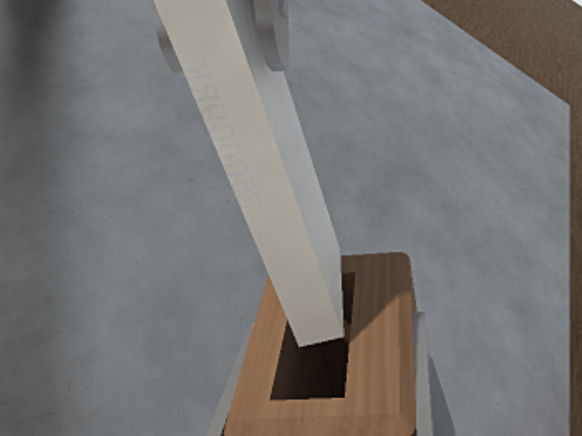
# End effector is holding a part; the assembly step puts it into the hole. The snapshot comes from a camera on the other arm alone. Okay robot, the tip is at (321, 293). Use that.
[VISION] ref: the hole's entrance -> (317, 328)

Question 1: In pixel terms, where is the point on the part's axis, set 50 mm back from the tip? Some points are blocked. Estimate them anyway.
(237, 61)

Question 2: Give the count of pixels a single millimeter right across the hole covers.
5.7

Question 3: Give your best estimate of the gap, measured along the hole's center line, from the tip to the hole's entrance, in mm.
2.1 mm

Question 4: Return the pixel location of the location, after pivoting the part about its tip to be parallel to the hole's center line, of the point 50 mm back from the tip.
(258, 58)

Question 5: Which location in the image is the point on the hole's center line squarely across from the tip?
(315, 320)

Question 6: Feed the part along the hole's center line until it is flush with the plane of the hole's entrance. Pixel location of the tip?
(323, 301)

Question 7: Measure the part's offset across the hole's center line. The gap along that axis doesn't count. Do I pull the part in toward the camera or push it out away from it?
Pull it in toward the camera, 4.9 mm.

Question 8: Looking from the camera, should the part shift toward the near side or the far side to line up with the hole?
Near side

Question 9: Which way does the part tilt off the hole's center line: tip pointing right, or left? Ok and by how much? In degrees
right, 3 degrees

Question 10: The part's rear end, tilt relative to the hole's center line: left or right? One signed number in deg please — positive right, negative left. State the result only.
-3

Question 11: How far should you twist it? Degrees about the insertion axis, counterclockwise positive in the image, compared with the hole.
-8

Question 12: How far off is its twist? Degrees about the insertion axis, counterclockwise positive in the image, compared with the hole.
+8

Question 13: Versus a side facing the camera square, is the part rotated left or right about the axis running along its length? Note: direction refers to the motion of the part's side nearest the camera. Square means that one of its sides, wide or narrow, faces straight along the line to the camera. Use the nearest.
left
